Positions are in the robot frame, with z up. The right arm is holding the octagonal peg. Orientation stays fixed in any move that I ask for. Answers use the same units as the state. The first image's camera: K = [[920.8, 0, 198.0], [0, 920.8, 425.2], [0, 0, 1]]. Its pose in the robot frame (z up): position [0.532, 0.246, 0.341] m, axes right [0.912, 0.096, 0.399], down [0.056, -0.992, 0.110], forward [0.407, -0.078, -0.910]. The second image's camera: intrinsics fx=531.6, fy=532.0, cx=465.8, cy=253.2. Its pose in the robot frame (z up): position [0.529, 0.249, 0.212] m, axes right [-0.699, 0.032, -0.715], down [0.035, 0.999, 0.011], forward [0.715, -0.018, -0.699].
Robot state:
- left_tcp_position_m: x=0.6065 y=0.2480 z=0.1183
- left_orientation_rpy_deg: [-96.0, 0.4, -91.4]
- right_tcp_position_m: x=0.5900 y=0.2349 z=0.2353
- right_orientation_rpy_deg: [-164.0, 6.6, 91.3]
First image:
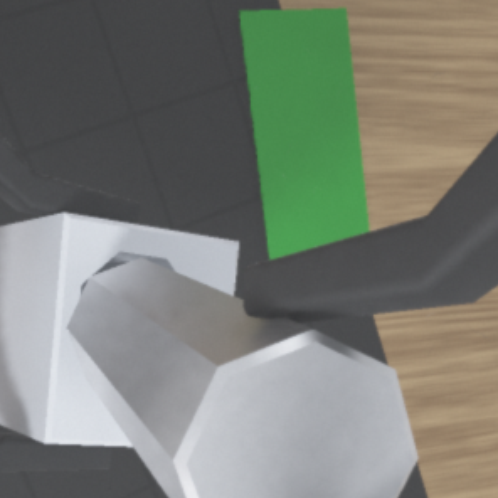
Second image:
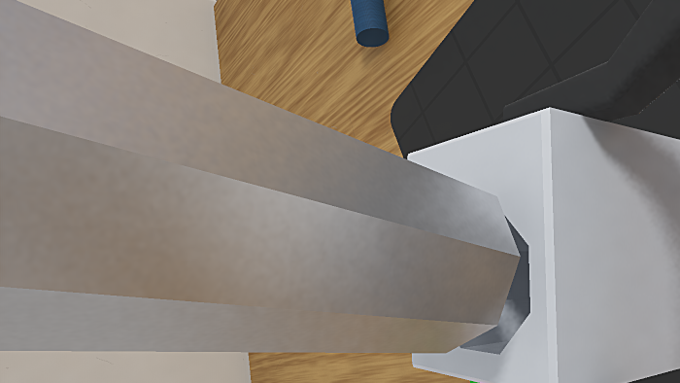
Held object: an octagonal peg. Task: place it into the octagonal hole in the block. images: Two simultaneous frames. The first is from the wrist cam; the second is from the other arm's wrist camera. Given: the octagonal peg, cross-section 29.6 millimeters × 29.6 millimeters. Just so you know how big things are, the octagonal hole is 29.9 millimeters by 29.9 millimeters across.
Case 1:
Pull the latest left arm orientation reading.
[-96.0, 0.4, -91.4]

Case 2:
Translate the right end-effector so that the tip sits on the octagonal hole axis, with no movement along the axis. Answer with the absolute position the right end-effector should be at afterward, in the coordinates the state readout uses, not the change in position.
x=0.5948 y=0.2376 z=0.2349

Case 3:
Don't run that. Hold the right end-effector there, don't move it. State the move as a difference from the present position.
x=0.0000 y=0.0000 z=0.0000
